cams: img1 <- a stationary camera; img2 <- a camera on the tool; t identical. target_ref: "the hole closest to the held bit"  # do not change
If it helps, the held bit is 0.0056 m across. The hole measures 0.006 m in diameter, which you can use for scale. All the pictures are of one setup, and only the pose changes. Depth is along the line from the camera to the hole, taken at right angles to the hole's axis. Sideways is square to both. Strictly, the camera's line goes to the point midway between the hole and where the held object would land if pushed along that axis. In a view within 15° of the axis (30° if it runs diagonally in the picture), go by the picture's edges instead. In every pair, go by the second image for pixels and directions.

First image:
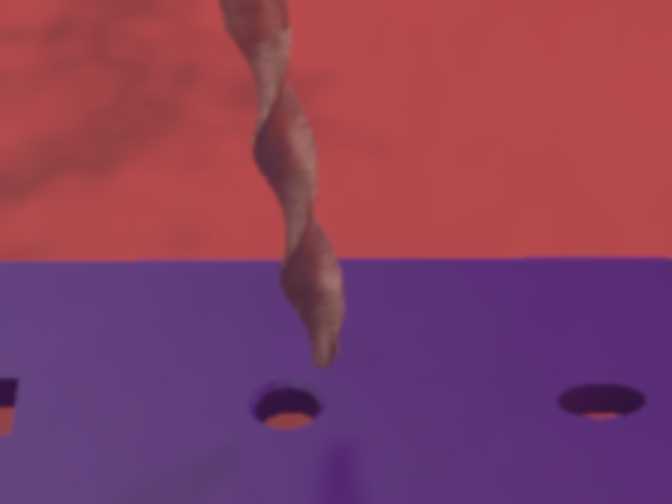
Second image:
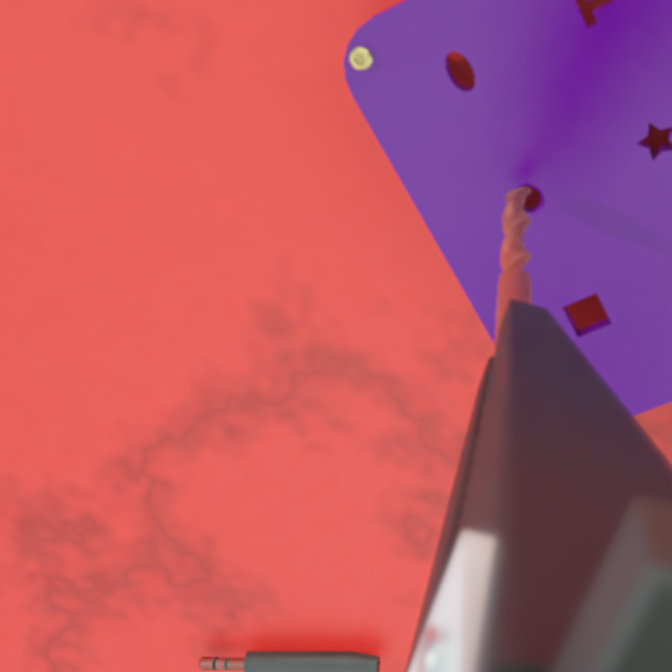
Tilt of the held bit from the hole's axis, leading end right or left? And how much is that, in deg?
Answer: 4 degrees left
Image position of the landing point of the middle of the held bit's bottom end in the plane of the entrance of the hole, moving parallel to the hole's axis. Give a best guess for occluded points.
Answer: (520,183)

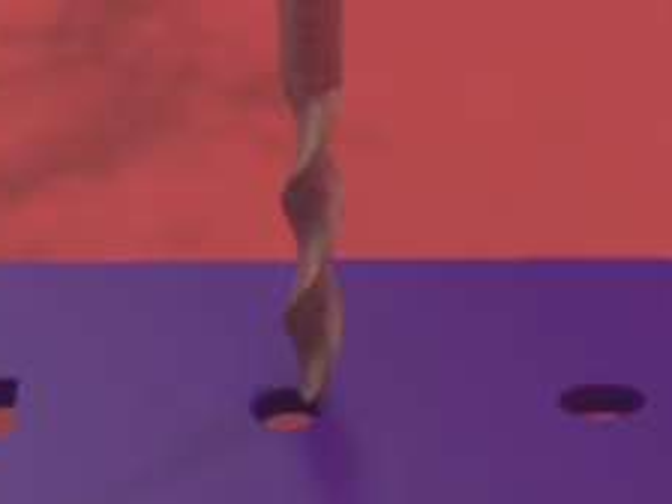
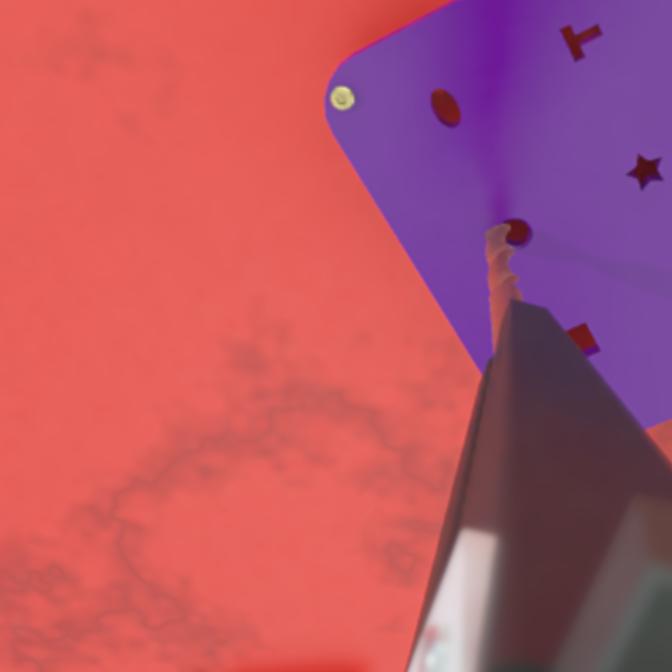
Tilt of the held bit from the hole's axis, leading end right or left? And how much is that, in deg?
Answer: 2 degrees left
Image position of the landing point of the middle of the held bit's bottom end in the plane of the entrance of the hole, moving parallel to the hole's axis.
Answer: (497,230)

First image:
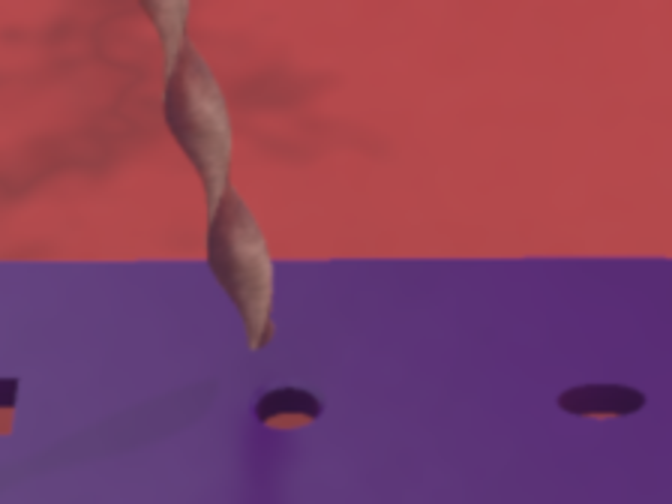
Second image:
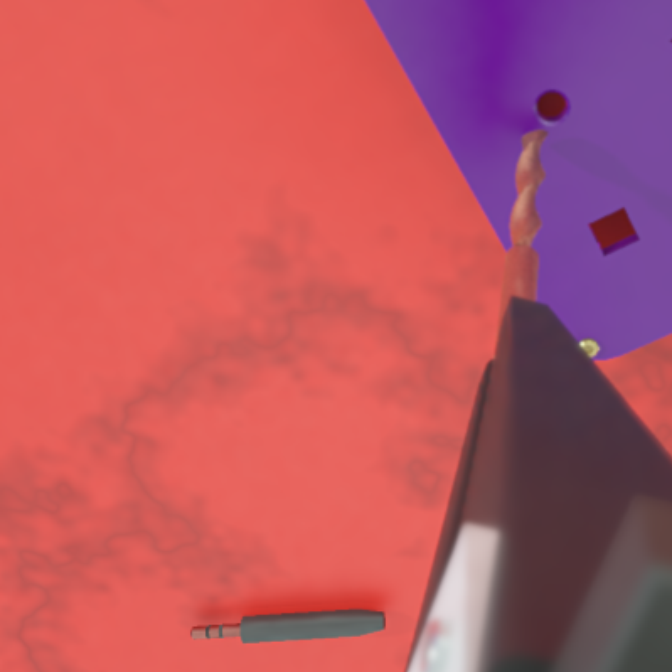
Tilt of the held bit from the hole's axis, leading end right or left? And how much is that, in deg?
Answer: 8 degrees right
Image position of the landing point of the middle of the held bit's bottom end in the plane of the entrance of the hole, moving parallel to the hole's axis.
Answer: (533,130)

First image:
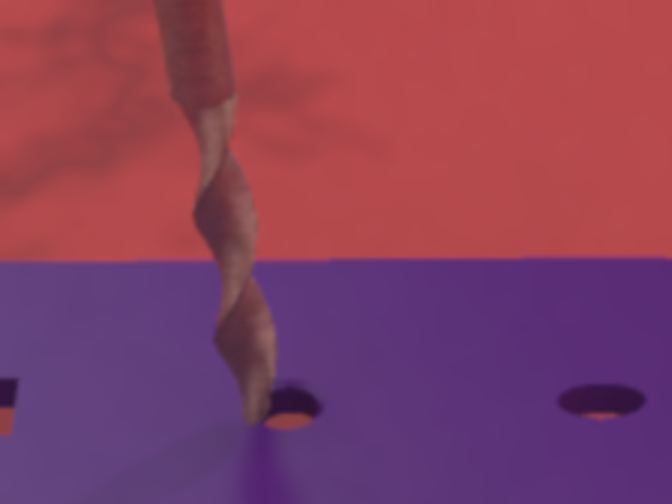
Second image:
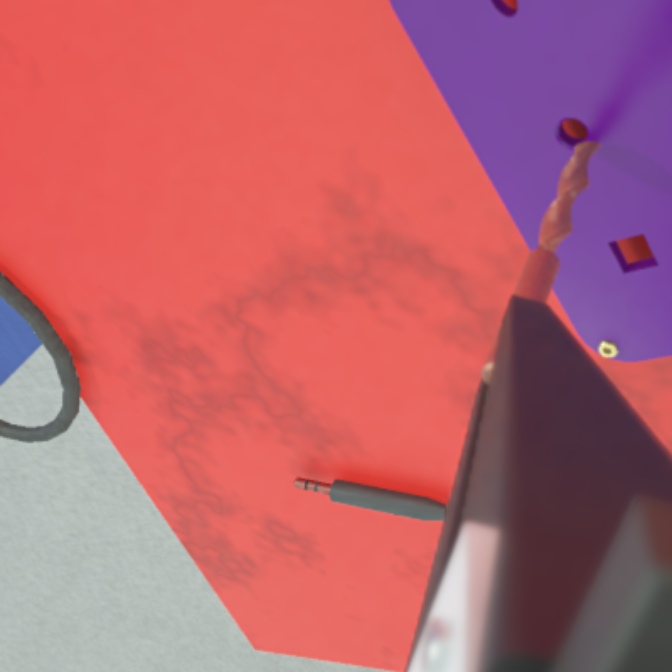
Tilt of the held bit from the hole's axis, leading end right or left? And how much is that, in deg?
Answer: 3 degrees left
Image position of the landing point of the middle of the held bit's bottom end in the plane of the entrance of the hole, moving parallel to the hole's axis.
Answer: (590,141)

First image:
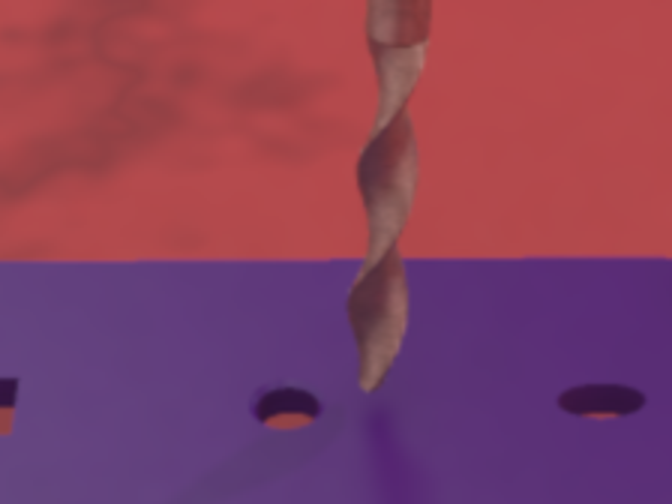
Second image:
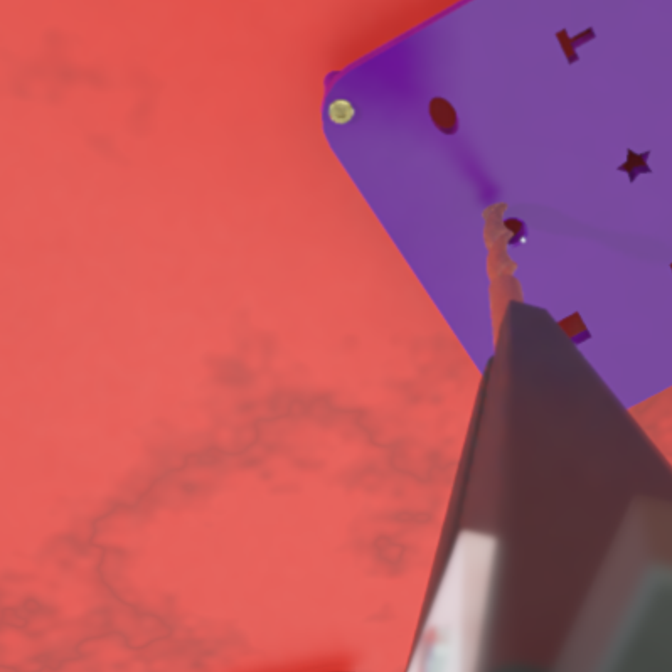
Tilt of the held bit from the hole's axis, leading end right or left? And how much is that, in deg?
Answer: 6 degrees right
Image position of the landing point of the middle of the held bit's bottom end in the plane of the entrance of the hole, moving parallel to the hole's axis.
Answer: (492,203)

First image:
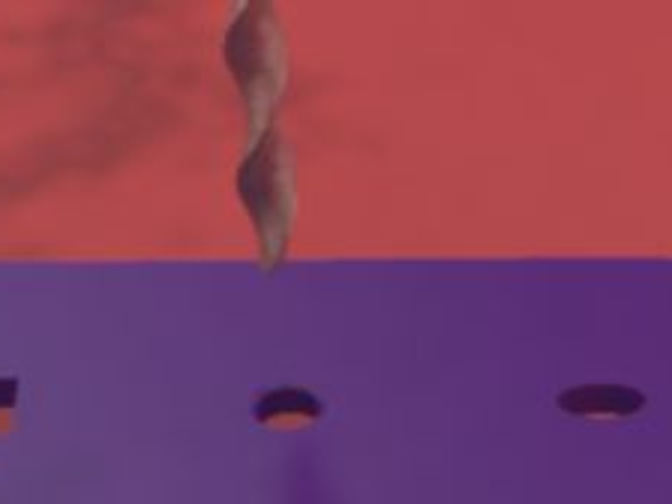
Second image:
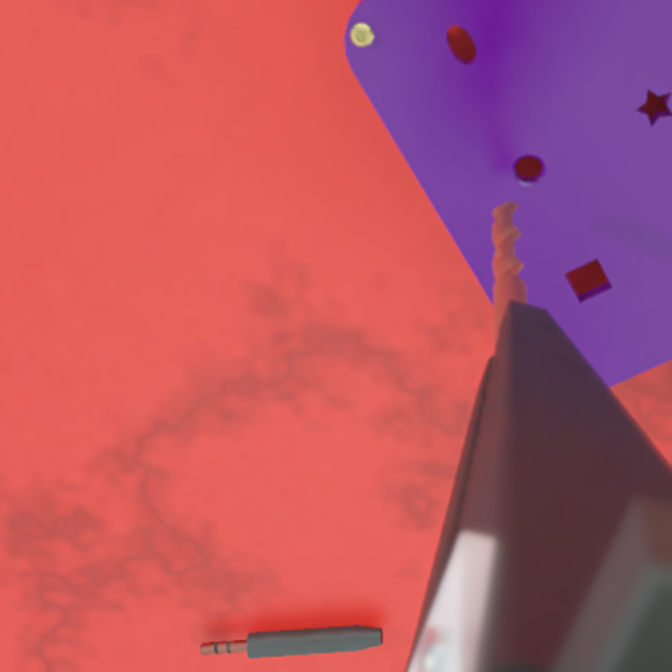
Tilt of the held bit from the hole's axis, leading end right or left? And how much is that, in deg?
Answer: 0 degrees
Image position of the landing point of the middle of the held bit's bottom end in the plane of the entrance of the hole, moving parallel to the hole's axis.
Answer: (504,186)
